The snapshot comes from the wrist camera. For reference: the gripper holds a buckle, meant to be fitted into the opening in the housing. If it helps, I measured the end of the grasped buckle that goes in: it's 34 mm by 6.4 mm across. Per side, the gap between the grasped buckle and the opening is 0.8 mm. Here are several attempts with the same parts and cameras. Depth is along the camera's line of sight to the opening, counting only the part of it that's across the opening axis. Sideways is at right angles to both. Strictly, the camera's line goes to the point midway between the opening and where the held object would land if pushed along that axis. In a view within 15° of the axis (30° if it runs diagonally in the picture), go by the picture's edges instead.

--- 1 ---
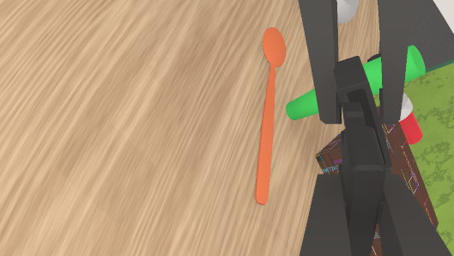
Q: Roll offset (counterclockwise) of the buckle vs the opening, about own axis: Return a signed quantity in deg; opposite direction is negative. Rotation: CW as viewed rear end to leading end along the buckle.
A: -20
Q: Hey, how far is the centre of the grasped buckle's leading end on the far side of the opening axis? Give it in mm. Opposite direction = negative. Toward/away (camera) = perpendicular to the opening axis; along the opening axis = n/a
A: 1.2
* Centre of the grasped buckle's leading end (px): (348, 138)

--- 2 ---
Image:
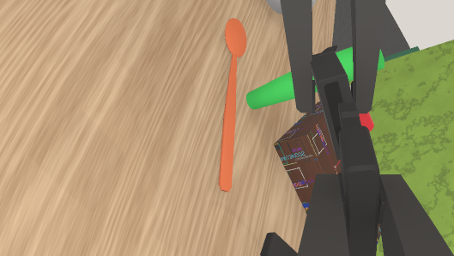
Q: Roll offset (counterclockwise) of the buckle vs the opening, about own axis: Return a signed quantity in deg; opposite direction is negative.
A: -8
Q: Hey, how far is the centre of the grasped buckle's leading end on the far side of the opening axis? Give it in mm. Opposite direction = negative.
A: 0.1
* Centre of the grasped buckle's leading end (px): (348, 138)
